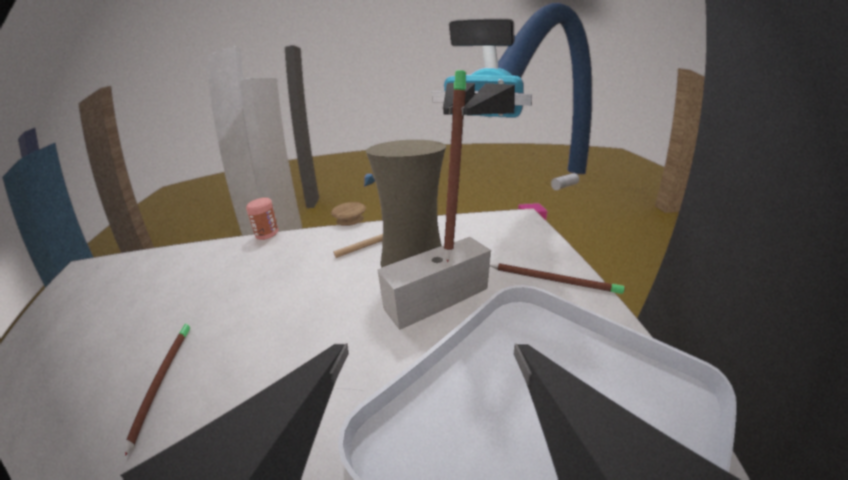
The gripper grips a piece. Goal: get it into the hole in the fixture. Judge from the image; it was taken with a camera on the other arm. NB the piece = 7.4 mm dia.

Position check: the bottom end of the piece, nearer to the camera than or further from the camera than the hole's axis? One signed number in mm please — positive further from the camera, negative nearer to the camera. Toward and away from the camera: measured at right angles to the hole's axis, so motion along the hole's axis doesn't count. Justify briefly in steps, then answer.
Leading end at (447, 262), hole at (437, 259)
Gap along the axis ≈ 0.2 mm
Pushed straight in, it lands at (447, 262)
Its miss has a component of 2.8 px nearer to the camera
Scale that way ≈ 0.77 px/mm
Offset = 2.8 / 0.77 = 3.6 mm
Final answer: -3.6
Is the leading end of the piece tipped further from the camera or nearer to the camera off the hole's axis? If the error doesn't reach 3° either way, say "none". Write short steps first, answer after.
If it were straight, the piece would be seen about 56° from end-on
It's seen about 64° from end-on
Its back end leans 64 - 56 = 8° further from the camera, so its leading end points nearer to the camera
Final answer: Nearer
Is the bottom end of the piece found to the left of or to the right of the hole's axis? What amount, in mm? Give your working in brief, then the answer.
Leading end at (447, 262), hole at (437, 259)
Gap along the axis ≈ 0.2 mm
Pushed straight in, it lands at (447, 262)
Its miss has a component of 10.2 px to the right
Scale that way ≈ 1.39 px/mm
Offset = 10.2 / 1.39 = 7.3 mm
Final answer: Right, 7.3 mm
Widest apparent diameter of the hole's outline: 12 px
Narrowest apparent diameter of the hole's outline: 7 px
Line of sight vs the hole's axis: 56°
